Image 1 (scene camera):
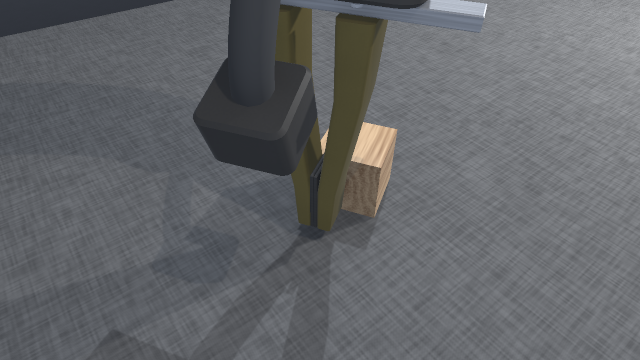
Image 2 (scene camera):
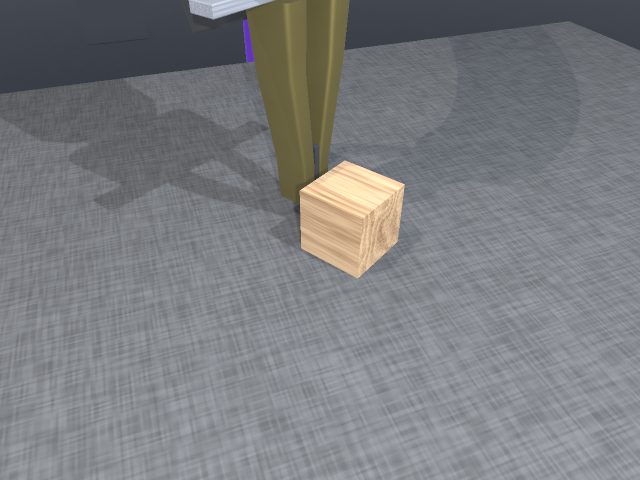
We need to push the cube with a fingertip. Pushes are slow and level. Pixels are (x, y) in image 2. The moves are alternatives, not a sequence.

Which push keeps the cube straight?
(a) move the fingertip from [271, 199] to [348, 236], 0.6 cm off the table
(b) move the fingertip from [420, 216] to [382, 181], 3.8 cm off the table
(a)
